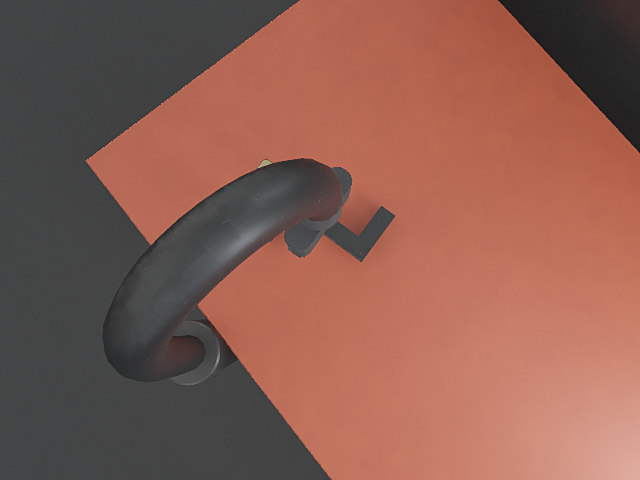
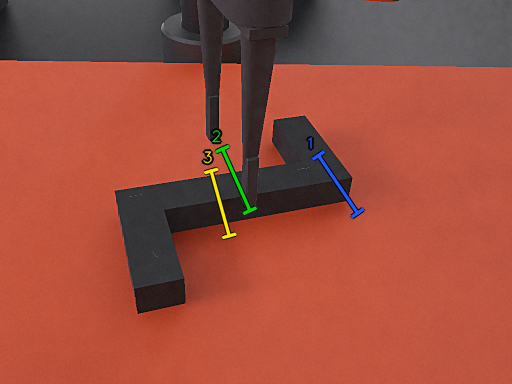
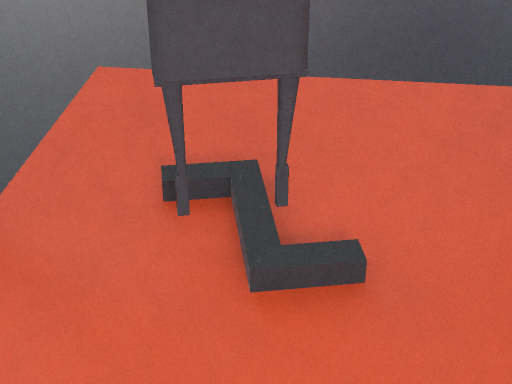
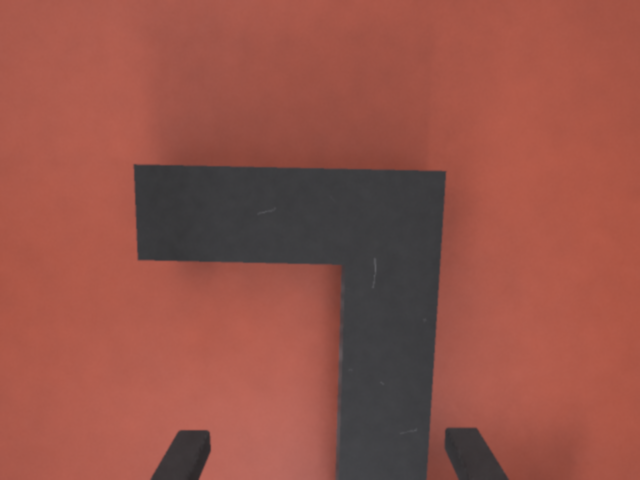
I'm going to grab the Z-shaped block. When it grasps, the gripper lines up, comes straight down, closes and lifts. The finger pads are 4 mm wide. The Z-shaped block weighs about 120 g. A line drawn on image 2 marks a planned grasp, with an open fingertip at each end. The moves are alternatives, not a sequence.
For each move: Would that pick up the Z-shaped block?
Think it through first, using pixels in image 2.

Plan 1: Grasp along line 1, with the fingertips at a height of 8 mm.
Open fingertips: (318, 155) and (357, 213)
Way in: a finger hits the Z-shaped block at (323, 141).
Answer: No

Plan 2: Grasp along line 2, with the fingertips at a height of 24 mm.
Open fingertips: (222, 148) and (249, 210)
Way in: clear.
Between the pads: nothing. They close 4 mm short of it.
Answer: No
